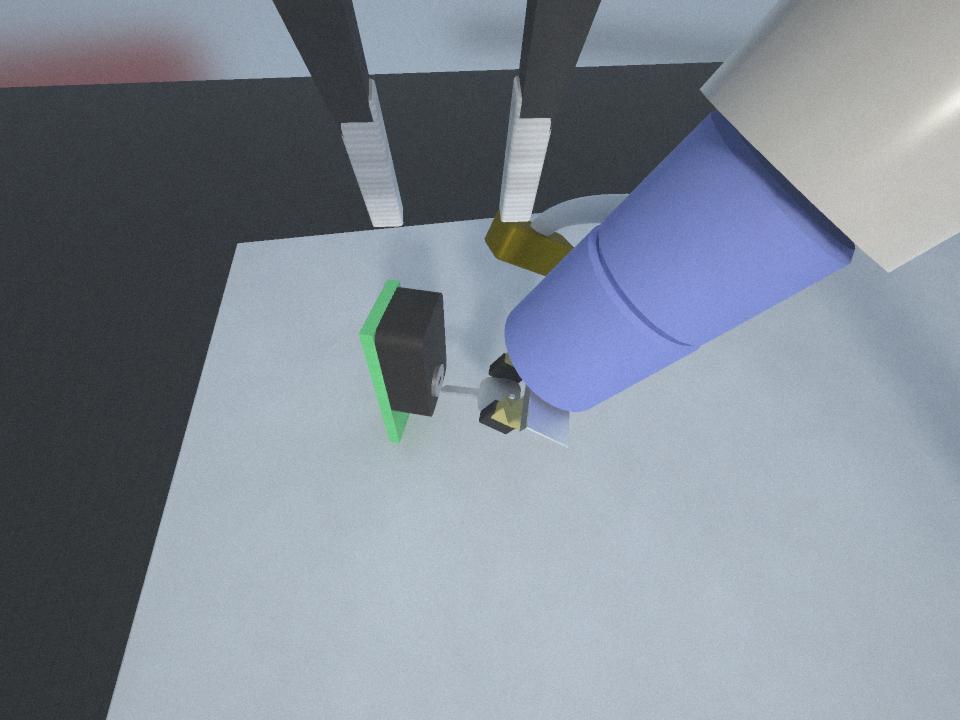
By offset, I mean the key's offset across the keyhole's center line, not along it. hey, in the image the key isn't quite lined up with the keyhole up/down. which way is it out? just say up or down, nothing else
down

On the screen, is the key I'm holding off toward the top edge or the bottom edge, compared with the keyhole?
bottom

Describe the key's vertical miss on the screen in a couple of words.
Too far down

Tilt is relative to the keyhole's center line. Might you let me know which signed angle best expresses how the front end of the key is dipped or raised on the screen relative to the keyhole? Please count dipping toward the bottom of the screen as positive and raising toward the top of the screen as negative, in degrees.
+2°

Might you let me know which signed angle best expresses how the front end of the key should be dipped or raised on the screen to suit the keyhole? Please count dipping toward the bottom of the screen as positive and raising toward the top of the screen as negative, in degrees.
-2°
